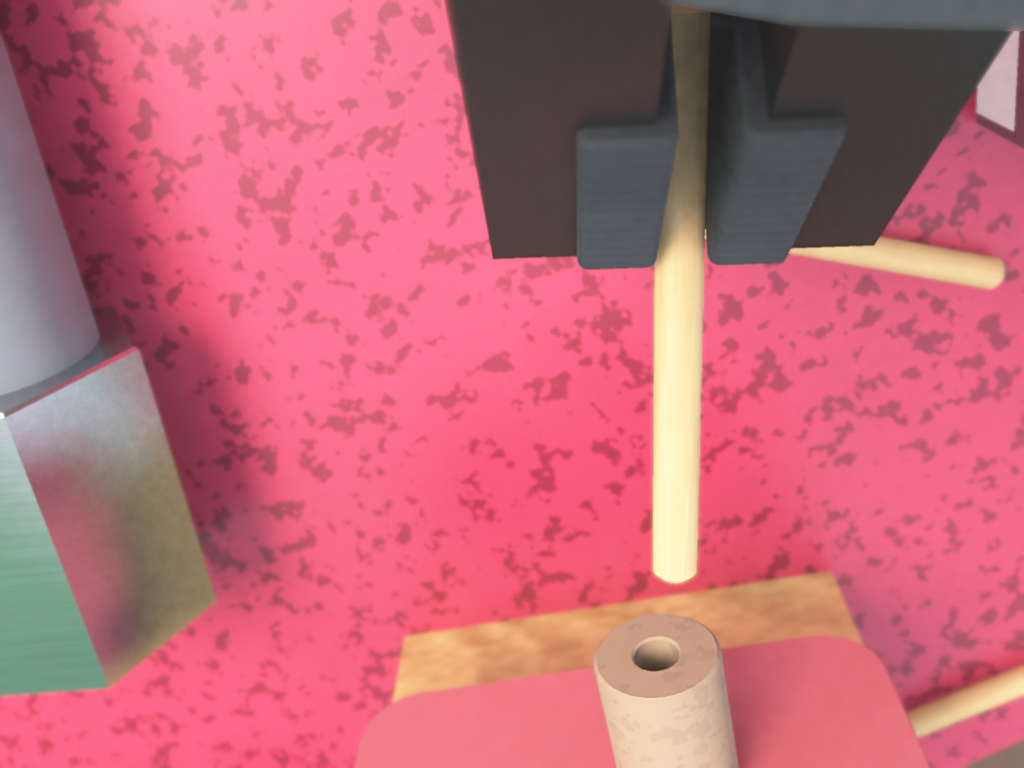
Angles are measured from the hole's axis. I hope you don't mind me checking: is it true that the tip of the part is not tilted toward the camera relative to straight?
No
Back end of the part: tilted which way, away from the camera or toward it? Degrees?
Away from the camera, 5°
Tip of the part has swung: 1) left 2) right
1
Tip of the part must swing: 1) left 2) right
2
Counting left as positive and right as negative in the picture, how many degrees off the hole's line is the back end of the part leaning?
-9°
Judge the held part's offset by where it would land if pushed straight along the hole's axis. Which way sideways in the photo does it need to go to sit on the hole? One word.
left
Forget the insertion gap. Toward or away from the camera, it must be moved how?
Away from the camera
